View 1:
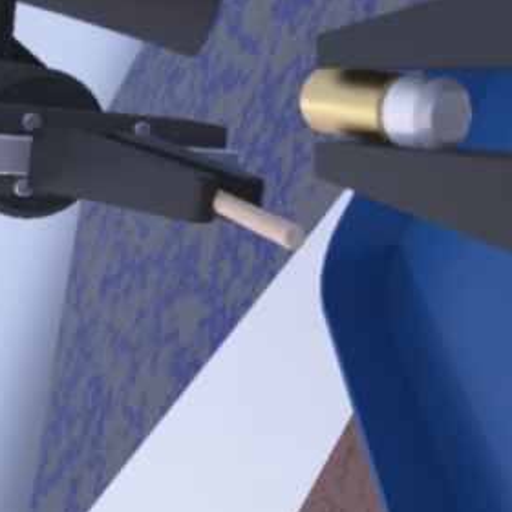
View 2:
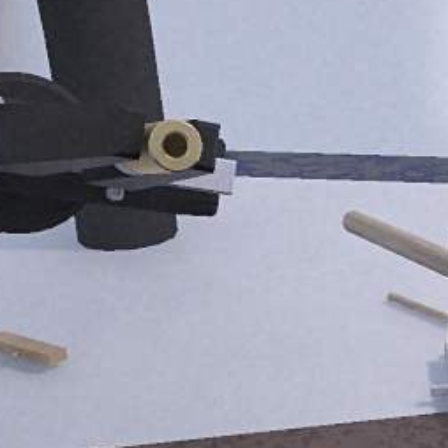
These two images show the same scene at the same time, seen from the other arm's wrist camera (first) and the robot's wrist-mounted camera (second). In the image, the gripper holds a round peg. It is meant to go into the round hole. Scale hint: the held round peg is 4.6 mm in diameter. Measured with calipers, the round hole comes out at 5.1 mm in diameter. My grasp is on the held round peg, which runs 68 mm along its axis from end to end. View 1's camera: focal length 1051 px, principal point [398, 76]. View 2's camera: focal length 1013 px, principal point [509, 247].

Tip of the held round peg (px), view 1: [295, 238]
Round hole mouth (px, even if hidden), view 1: [327, 99]
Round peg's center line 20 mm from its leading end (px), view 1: [260, 221]
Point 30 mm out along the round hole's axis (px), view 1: [239, 86]
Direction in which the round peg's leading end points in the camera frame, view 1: [0.46, 0.04, -0.89]
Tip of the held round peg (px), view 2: [352, 221]
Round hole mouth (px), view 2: [176, 145]
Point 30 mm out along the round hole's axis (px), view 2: [229, 138]
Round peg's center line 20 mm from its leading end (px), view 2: [400, 242]
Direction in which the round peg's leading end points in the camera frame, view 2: [-0.57, -0.22, 0.79]
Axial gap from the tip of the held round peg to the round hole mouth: 25.8 mm
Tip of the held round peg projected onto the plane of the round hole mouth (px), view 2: [298, 218]
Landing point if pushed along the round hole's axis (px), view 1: [374, 265]

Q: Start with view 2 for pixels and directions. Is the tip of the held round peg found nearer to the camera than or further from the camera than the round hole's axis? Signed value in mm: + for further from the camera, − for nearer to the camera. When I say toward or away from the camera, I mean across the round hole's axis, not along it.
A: 26.3

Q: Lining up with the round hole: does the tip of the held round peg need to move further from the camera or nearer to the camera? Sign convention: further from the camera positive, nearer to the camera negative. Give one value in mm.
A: -26.3

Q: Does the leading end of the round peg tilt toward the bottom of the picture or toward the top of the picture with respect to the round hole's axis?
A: Up

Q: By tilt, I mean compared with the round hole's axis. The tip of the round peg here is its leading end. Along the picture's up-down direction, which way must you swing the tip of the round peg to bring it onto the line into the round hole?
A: Downward

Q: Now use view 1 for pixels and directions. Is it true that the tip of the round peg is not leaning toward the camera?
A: No

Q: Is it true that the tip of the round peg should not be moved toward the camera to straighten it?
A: Yes
